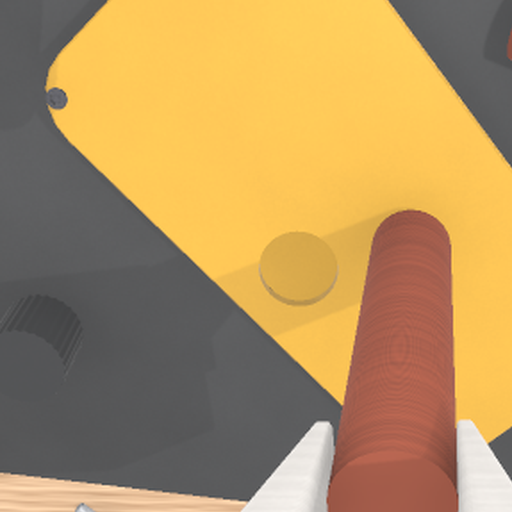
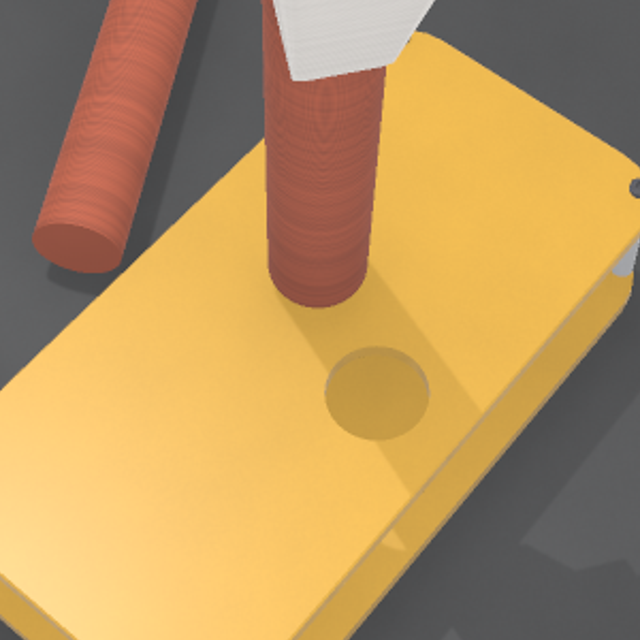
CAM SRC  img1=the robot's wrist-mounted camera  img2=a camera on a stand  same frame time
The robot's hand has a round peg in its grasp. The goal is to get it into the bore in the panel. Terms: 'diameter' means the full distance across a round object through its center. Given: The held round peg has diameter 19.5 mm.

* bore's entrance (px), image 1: [298, 269]
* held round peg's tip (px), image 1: [411, 248]
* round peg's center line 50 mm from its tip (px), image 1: [404, 341]
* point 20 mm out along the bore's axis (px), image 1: [297, 302]
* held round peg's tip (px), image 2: [317, 261]
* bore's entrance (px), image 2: [377, 392]
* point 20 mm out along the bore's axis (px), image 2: [378, 340]
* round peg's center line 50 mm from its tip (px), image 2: [322, 139]
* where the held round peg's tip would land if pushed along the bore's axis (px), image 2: [318, 272]
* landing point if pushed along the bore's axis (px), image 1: [409, 243]
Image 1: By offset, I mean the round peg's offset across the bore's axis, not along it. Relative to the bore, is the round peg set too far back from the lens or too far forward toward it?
Too far forward toward the lens, 3.5 mm.
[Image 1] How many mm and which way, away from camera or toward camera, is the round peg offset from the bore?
3.5 mm toward the camera.
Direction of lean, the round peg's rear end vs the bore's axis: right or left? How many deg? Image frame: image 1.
left, 7.2 degrees
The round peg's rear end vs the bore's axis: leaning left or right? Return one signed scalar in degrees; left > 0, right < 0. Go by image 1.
7.2
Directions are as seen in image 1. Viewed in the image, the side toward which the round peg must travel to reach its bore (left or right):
Left
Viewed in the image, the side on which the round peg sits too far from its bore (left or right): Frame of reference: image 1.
Right
